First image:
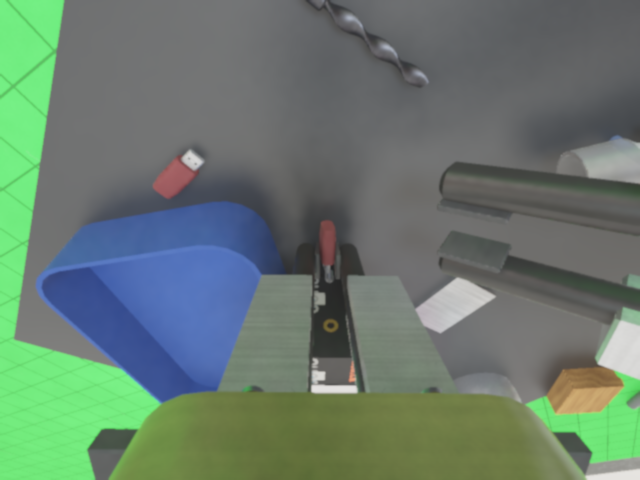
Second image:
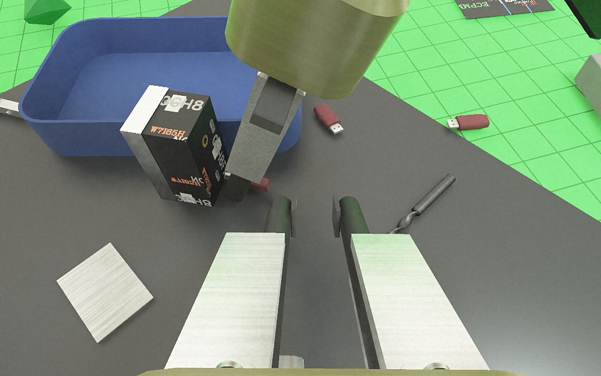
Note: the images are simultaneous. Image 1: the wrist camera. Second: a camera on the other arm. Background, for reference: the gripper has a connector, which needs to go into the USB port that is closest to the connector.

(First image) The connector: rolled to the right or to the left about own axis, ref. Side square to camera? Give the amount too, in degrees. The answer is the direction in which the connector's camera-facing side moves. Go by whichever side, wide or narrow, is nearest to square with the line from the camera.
Right, 14°
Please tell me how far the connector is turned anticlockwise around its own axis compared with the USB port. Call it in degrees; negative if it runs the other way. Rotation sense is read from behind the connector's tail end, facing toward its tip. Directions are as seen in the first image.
12
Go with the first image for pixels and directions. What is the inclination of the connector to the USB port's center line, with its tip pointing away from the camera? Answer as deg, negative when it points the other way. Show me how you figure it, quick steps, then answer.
If it were straight, the connector would be seen about 44° from end-on
It's seen about 50° from end-on
Its tail end leans 50 - 44 = 6° further from the camera, so its tip points nearer to the camera
Answer: -6
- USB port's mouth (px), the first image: [329, 275]
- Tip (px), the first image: [326, 269]
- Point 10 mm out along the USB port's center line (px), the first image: [329, 263]
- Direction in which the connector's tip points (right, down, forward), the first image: [-0.02, 0.82, 0.57]
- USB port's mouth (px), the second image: [217, 175]
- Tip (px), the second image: [225, 175]
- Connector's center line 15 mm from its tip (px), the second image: [247, 180]
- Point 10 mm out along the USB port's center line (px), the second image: [232, 178]
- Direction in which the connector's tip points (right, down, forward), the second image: [-0.97, -0.23, 0.06]
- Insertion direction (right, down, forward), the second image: [-0.97, -0.17, 0.15]
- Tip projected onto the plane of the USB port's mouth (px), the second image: [218, 174]
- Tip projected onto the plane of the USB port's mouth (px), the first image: [326, 274]
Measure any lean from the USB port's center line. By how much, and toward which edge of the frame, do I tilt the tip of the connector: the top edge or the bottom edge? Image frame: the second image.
3° toward the bottom edge
